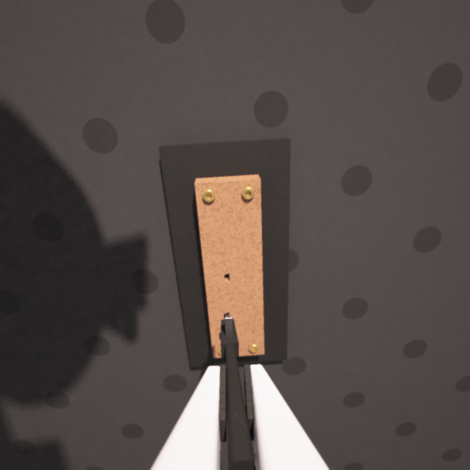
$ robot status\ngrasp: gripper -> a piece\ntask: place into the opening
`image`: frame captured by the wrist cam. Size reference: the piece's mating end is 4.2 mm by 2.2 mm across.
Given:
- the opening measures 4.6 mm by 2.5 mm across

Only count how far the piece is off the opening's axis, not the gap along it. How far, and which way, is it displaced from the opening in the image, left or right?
0.8 mm left
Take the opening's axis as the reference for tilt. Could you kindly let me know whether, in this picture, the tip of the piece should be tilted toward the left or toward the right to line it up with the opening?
The tip should be tilted toward the right.
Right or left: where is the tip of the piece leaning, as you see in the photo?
left
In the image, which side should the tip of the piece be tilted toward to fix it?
Right
